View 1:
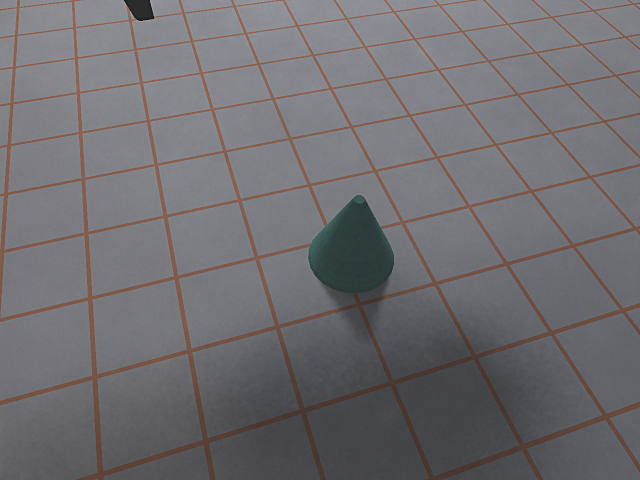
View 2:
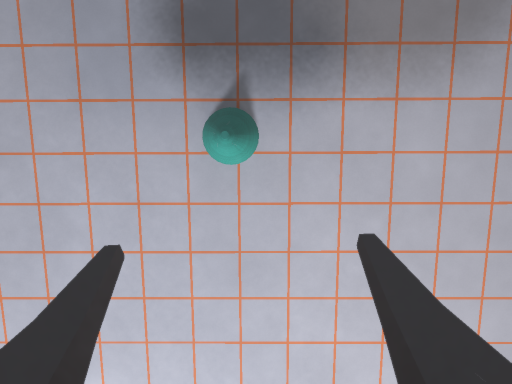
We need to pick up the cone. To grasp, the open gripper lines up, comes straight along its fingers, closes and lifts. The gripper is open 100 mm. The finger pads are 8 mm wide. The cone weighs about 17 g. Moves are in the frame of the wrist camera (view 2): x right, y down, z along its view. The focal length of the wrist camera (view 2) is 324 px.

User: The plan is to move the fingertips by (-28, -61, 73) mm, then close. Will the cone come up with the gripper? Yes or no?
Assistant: Yes

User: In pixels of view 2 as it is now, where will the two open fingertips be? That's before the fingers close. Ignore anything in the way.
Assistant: (125, 136) and (279, 128)

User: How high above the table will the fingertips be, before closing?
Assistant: 19 mm
